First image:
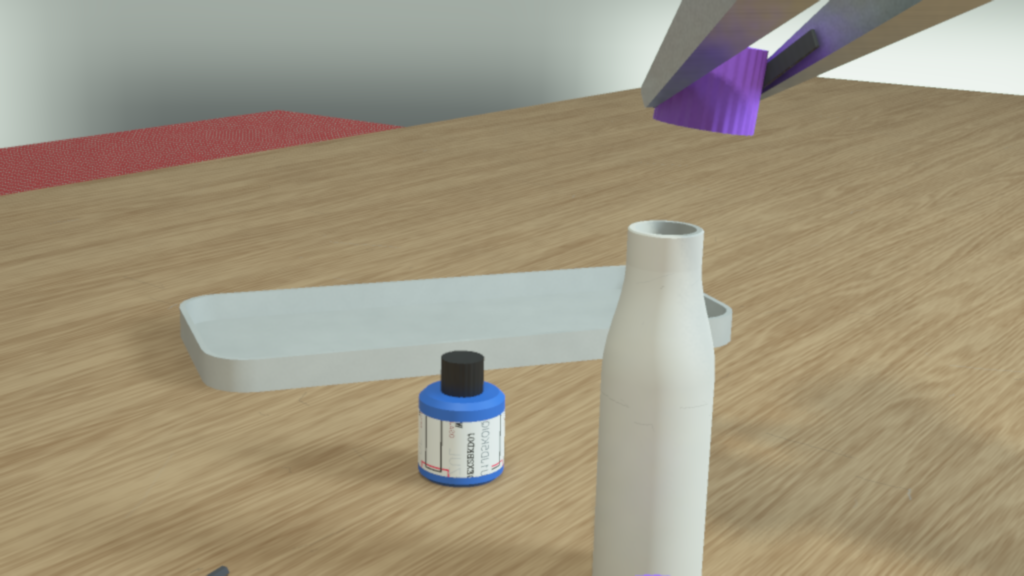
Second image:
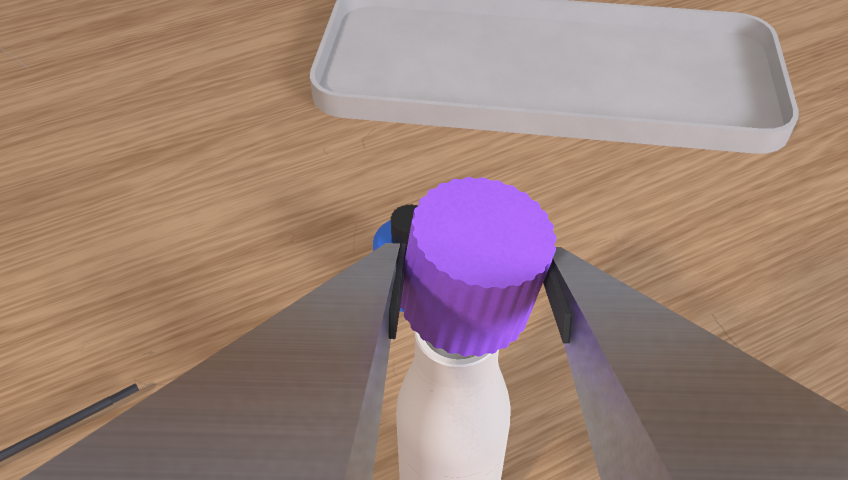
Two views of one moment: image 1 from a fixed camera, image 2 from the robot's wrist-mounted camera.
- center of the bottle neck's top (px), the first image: (665, 228)
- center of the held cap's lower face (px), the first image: (702, 126)
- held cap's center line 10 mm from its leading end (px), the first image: (709, 87)
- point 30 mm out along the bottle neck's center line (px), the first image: (672, 118)
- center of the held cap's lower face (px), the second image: (464, 300)
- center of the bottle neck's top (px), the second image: (457, 329)
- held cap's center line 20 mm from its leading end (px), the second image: (483, 234)
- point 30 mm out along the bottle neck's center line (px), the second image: (462, 246)
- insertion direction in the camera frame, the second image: [0.00, 0.66, 0.75]
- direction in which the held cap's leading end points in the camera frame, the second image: [-0.13, 0.64, 0.75]
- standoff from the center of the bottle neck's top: 0.0298 m
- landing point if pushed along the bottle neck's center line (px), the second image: (459, 379)
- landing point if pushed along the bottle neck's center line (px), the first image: (695, 238)
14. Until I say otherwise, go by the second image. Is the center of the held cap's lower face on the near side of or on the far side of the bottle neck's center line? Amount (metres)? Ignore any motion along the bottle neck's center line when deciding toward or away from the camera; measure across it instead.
near side, 0.0138 m
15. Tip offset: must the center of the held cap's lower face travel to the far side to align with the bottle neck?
yes
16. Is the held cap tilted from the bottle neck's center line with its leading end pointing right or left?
left
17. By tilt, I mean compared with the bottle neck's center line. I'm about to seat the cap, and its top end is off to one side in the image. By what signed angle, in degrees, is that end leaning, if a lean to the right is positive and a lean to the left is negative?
8°
